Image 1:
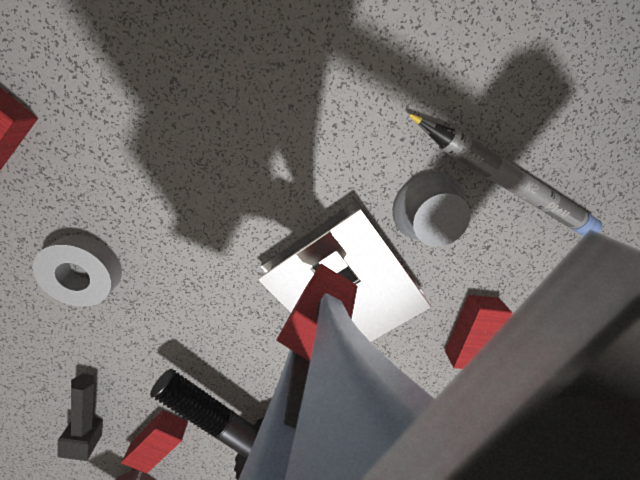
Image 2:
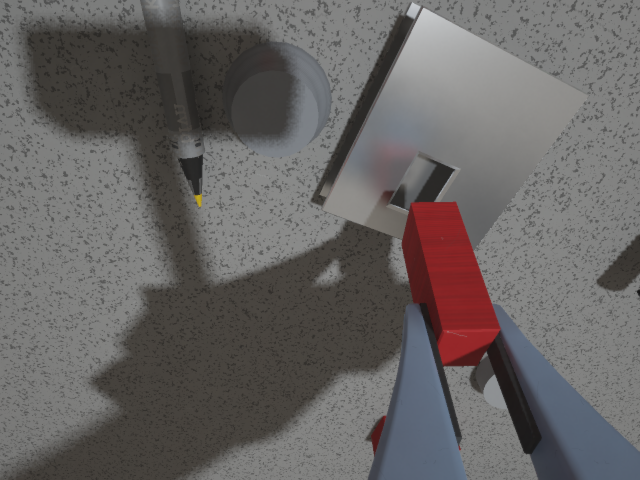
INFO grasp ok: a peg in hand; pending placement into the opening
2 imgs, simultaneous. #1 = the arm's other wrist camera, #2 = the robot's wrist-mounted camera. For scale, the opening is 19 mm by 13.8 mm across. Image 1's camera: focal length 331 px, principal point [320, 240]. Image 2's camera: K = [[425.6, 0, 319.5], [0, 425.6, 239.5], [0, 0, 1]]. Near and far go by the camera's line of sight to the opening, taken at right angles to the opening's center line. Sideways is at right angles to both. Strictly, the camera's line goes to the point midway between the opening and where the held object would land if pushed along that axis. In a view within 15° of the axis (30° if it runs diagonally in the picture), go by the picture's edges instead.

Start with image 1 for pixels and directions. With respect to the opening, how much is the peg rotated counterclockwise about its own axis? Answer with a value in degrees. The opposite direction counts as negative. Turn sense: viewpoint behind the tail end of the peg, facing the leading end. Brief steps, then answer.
Across its leading end, its midline runs from [313, 274] to [349, 297]
Matched to the opening, that would run from [319, 268] to [343, 302]
So it's rolled about 24° counterclockwise
Answer: +24
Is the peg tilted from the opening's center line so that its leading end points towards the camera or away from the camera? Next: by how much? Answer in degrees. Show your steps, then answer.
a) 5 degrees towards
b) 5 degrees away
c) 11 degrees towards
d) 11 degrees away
Leading end at [331, 285]
30 mm back along its center line: [317, 322]
If it were straight, that would be at [338, 335]
The difference has a component of 13.0 px towards the camera
At about 2.33 px/mm, that's 13.0 / 2.33 = 5.6 mm
Its tail end leans asin(5.6 / 30) = 11° that way, so its leading end points away from the camera
Answer: d
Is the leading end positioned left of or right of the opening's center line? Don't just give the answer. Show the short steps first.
Leading end at [331, 285], opening at [335, 274]
Gap along the axis ≈ 14.4 mm
Pushed straight in, it lands at [329, 268]
Its miss has a component of 5.5 px left
Scale that way ≈ 2.17 px/mm
Offset = 5.5 / 2.17 = 2.5 mm
Answer: Left
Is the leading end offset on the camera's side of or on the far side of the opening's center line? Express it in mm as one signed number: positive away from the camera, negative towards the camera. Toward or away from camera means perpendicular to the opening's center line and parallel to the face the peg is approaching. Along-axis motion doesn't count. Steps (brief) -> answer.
Image 1: leading end at [331, 285], opening at [335, 274]
Image 2: leading end at [427, 223], opening at [422, 188]
Let g be the gap along the axis, d the offset away from image 1's camera, and s the offset to the right in image 1
s ≈ -2.5 mm
In image 1 it looks 4.1 mm out along the axis: 0.53 g + 0.85 d + 0.01 s = 4.1
In image 2 it looks -4.0 mm across the axis (right is positive): 1.0 d - 0.09 s = -4.0
Solving: g = 14.6 mm, d = -4.2 mm
Answer: -4.2
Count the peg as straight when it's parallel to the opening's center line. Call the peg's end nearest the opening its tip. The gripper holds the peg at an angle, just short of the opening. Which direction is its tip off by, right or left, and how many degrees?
Right, 12 degrees
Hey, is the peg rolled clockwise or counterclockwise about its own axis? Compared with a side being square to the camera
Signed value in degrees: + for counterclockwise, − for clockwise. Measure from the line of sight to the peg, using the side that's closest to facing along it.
-12
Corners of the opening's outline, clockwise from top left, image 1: [311, 268], [336, 252], [359, 280], [335, 295]
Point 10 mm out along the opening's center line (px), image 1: [337, 287]
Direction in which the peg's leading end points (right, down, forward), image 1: [0.19, -0.28, 0.94]
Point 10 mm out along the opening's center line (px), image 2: [430, 202]
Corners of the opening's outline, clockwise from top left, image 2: [419, 154], [456, 170], [425, 219], [389, 205]
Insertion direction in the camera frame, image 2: [-0.05, -0.53, 0.84]
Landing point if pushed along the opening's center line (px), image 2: [415, 201]
